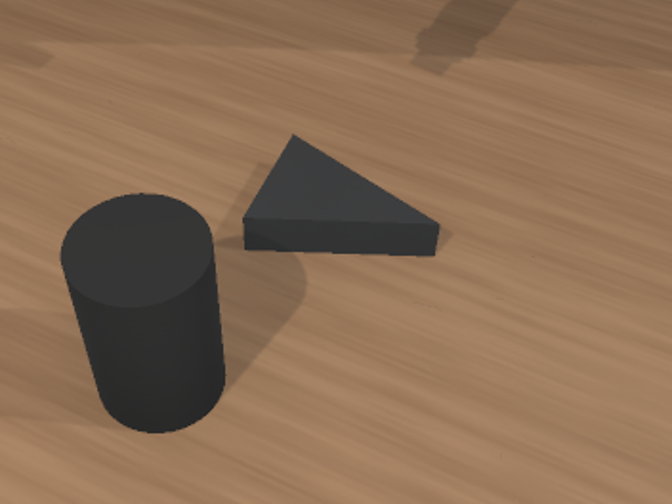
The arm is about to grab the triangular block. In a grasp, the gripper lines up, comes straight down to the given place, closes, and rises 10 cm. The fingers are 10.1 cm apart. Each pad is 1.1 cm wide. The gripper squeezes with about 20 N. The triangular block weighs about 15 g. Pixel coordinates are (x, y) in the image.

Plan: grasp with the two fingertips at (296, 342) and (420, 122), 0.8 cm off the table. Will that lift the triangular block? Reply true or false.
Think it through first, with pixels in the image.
Way in: clear.
The fingers overlap it by 0.7 cm from their tips.
Width at the pads: 1.9 cm
Once gripped, the pads press on it about 20° from head-on.
Weight: about 15 g
Center of mass: (323, 207), 1.4 cm horizontally from the middle of where it's gripped
The pads can hold that.
Answer: true
